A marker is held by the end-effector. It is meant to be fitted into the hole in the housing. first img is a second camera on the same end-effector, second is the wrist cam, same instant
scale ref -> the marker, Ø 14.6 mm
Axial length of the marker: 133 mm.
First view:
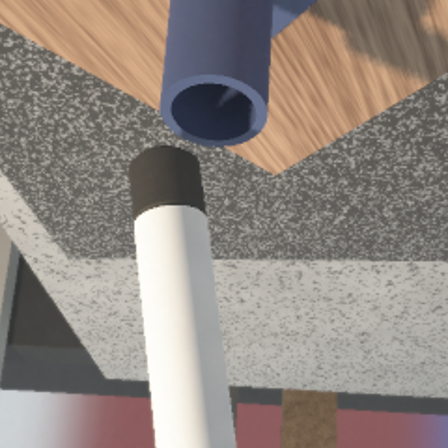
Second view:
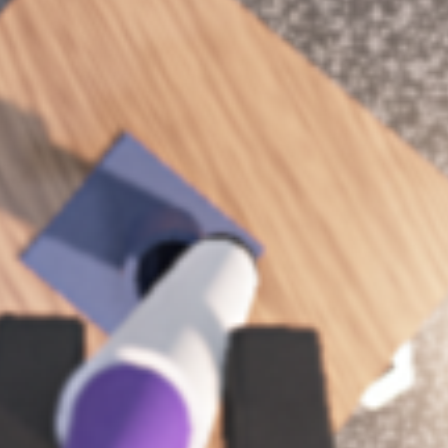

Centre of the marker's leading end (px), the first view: [163, 164]
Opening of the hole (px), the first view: [213, 113]
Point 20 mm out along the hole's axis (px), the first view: [207, 202]
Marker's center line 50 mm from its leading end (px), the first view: [191, 402]
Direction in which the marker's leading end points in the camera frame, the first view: [-0.12, -0.97, 0.22]
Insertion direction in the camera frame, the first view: [0.06, -0.97, 0.25]
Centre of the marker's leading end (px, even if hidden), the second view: [222, 267]
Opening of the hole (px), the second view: [173, 279]
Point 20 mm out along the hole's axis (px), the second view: [178, 299]
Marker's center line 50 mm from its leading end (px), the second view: [195, 315]
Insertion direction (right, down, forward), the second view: [-0.04, 0.05, 1.00]
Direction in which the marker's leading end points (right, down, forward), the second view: [0.14, 0.08, 0.99]
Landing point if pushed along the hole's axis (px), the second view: [218, 260]
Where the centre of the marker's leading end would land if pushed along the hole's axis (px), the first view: [167, 124]

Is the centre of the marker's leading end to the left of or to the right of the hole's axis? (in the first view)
Left

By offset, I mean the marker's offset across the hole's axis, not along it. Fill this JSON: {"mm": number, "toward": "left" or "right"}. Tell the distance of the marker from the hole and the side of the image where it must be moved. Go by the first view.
{"mm": 9.1, "toward": "right"}

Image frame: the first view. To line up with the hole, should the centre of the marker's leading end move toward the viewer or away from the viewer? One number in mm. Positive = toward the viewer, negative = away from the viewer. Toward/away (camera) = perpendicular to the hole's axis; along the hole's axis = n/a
+5.3

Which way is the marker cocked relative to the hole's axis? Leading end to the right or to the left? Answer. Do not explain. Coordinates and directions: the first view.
Left

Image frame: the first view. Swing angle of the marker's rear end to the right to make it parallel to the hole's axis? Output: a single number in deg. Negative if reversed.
-11

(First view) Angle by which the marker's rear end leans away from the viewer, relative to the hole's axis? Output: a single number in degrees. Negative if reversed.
0
